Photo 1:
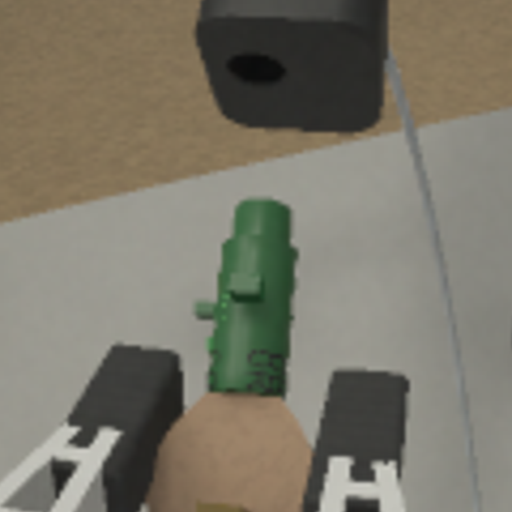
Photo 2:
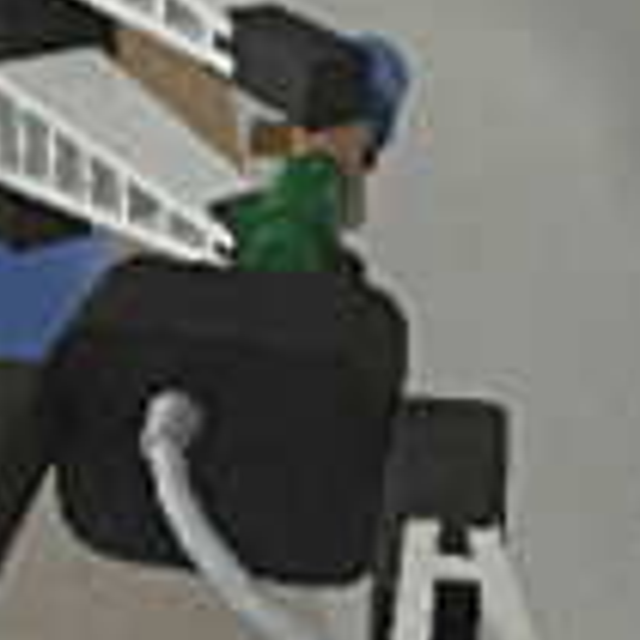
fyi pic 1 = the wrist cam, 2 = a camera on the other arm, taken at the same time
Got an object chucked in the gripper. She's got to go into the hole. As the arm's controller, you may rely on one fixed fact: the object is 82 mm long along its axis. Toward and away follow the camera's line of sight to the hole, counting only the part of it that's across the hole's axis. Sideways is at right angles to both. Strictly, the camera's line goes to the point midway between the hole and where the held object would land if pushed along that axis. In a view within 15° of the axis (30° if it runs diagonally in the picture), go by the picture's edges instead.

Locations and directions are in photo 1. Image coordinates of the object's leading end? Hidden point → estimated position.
[264, 210]
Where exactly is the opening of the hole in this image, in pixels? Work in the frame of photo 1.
[256, 70]
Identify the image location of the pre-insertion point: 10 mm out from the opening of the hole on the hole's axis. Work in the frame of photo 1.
[247, 127]
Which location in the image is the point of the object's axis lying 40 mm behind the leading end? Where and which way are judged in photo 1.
[239, 485]
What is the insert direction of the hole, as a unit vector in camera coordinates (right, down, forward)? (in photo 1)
[0.05, -0.91, 0.40]
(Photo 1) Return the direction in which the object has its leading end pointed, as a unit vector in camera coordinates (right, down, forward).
[0.02, -0.91, 0.42]
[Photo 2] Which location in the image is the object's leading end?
[279, 272]
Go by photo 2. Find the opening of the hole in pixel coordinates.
[217, 332]
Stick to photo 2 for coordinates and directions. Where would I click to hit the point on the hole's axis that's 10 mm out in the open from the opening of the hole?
[240, 288]
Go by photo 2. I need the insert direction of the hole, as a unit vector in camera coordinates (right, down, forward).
[-0.06, 0.38, -0.92]
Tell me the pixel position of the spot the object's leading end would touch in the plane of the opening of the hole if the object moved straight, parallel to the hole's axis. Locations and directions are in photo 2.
[234, 367]
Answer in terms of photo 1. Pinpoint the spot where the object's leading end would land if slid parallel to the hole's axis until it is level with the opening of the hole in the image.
[283, 78]
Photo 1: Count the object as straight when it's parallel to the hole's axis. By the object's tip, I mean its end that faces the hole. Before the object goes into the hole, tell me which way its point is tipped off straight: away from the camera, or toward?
Away
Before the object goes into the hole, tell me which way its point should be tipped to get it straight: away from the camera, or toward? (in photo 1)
Toward
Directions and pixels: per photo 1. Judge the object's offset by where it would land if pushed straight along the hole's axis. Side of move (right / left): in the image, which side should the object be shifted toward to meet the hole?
Left
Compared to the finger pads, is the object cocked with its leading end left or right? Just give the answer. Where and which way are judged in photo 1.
Left
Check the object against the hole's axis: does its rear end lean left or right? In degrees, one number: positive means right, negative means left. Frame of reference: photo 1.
1
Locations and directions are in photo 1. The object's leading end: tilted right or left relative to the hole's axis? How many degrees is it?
Left, 1°
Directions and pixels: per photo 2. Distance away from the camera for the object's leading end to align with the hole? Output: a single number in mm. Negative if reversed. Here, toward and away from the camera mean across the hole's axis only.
-3
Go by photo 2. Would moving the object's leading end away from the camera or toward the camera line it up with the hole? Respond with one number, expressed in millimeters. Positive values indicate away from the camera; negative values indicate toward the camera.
-3
